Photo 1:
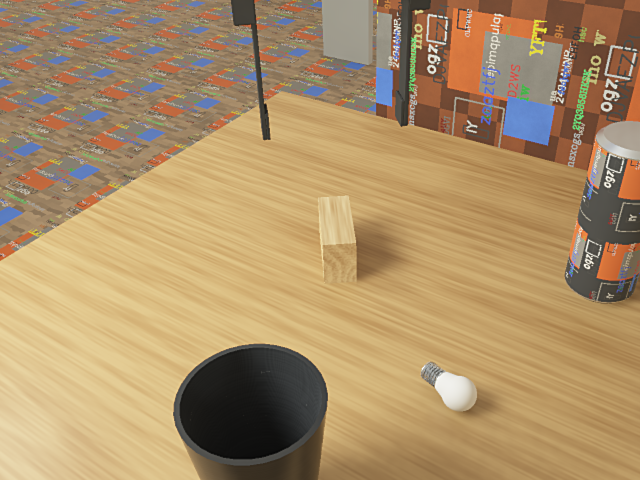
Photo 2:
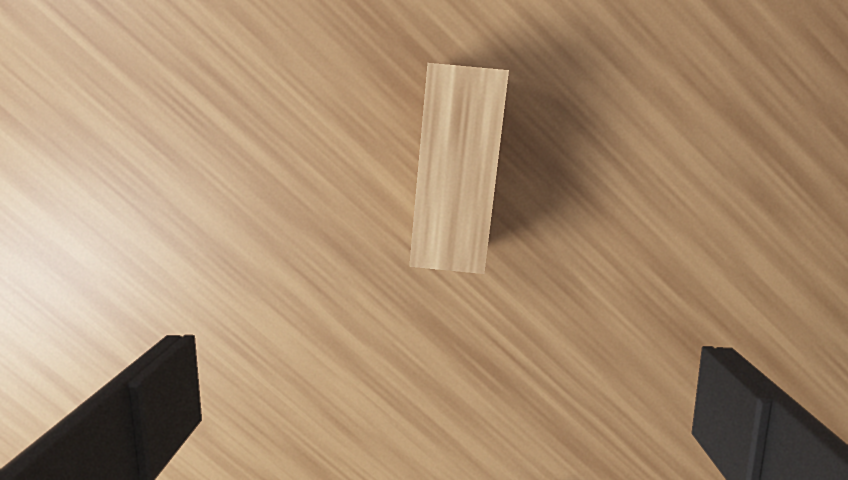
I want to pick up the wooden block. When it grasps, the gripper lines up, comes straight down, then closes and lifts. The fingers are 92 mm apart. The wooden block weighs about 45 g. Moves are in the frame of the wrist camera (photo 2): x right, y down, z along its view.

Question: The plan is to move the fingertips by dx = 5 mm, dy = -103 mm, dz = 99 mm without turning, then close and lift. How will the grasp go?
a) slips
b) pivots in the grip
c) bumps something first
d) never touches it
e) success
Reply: d
